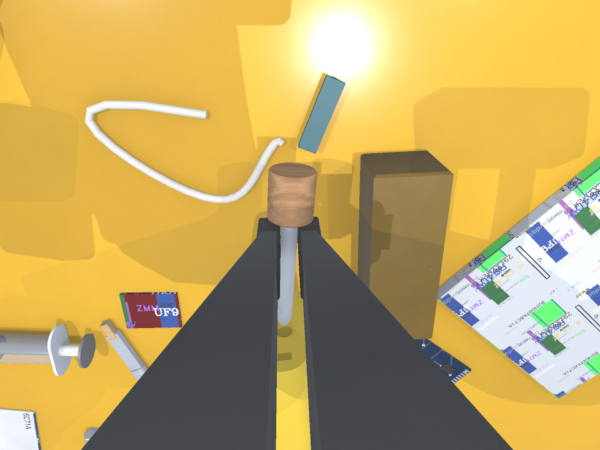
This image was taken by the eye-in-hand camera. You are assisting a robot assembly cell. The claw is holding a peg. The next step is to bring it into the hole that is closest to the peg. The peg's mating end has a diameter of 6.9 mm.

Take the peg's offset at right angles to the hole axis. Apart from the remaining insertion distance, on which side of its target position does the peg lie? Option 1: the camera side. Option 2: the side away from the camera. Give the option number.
2
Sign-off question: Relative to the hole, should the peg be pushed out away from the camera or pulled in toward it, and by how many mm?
In toward the camera, 3 mm
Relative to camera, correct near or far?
Near
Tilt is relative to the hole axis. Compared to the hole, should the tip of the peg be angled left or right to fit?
Right.
